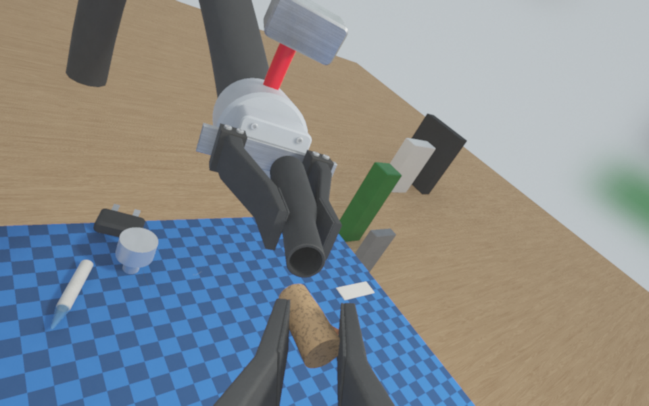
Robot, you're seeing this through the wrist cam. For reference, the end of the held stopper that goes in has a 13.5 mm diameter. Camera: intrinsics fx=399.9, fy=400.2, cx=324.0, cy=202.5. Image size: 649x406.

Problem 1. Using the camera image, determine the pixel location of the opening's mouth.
(305, 261)

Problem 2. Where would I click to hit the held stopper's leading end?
(292, 294)

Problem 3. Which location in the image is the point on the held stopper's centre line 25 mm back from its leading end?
(320, 348)

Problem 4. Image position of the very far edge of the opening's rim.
(308, 275)

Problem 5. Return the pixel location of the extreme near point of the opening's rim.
(303, 247)

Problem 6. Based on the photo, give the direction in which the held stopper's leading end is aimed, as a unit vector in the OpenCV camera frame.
[-0.44, -0.56, 0.71]

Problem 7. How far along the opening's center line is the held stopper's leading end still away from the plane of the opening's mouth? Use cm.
1.5 cm

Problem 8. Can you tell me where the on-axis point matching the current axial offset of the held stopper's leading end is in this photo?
(310, 283)

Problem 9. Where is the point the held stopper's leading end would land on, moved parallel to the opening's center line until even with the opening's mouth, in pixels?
(289, 272)

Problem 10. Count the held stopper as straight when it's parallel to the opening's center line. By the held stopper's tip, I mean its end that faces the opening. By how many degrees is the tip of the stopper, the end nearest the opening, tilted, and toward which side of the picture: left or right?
16° to the left

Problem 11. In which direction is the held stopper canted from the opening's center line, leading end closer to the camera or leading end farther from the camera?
Closer

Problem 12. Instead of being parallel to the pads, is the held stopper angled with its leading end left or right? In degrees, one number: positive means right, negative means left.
-28

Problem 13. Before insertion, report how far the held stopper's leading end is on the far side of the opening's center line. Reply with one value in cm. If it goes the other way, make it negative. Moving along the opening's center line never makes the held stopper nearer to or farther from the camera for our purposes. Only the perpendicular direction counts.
+0.4

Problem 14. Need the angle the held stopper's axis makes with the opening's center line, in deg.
22°
